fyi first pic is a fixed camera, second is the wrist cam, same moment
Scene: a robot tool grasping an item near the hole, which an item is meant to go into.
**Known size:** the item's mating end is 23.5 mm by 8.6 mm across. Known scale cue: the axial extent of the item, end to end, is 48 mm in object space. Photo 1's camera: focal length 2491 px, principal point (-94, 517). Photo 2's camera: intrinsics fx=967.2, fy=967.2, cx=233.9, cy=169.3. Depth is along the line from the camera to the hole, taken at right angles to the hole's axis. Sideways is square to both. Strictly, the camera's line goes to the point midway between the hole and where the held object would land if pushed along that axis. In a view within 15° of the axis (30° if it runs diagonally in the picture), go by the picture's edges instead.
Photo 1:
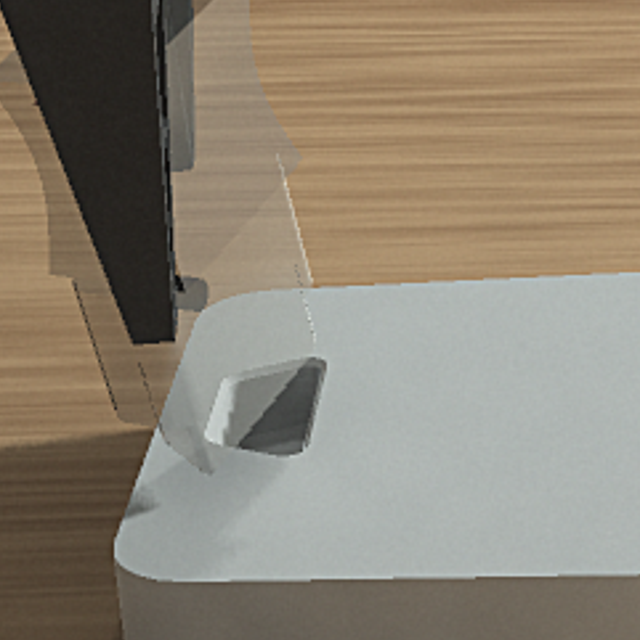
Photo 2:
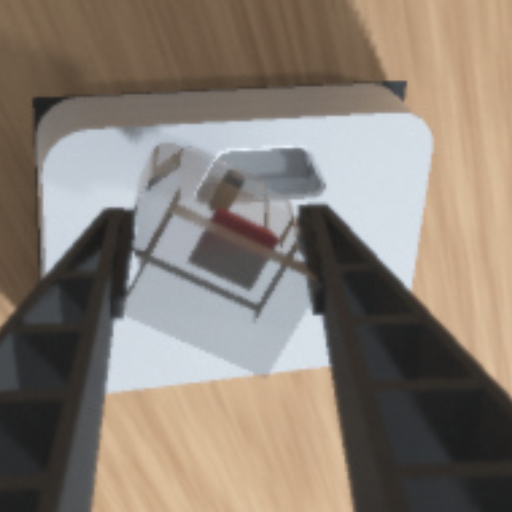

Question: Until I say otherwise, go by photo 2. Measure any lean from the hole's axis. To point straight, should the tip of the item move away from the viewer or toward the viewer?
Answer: toward
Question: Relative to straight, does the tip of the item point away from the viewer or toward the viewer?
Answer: away
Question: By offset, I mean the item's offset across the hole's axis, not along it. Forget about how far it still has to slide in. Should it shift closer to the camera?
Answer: No
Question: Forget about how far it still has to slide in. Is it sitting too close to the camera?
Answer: Yes
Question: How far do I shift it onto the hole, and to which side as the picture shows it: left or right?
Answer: 8 mm to the right
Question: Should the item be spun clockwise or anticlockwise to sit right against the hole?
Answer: anticlockwise
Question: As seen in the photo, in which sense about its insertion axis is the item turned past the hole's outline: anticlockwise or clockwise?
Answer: clockwise
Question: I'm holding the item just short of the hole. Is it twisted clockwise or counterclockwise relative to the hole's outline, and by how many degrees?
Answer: Clockwise, 26 degrees.
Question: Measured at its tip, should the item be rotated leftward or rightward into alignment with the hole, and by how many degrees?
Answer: Leftward, 8°
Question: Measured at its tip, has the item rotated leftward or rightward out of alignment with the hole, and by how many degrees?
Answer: Rightward, 8°
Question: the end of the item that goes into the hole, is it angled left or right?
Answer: right
